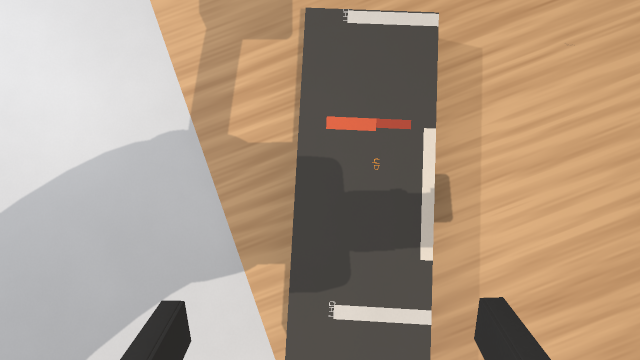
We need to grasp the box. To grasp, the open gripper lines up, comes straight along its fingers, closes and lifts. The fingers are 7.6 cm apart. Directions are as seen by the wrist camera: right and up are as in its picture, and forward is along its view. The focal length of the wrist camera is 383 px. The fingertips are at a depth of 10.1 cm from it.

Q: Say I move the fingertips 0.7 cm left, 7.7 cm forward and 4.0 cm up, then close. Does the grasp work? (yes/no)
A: no

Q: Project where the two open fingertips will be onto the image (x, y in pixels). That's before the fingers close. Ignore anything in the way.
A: [229, 174] and [392, 171]

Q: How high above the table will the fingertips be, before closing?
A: 0.7 cm

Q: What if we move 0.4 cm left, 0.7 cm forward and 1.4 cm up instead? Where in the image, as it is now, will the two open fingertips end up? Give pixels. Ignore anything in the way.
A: [183, 262] and [452, 259]

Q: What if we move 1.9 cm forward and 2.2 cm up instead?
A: [208, 228] and [451, 224]

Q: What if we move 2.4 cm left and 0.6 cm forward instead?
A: [109, 312] and [379, 310]

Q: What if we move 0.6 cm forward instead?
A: [196, 312] and [467, 310]
